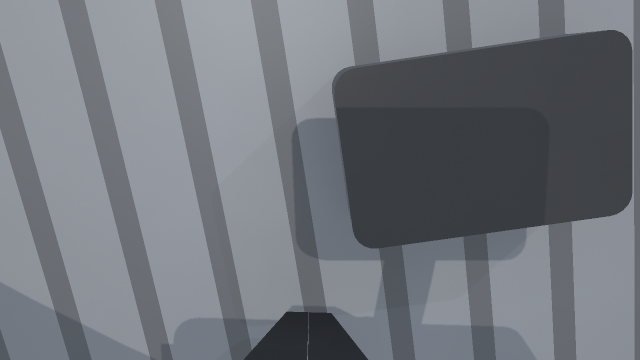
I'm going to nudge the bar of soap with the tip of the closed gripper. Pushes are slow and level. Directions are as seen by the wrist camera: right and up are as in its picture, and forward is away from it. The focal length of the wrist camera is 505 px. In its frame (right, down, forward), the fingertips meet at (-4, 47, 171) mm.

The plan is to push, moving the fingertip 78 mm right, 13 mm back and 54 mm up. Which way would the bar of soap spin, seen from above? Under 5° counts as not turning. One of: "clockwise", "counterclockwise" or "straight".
counterclockwise

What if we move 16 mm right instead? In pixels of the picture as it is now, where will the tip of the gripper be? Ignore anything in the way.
(354, 318)
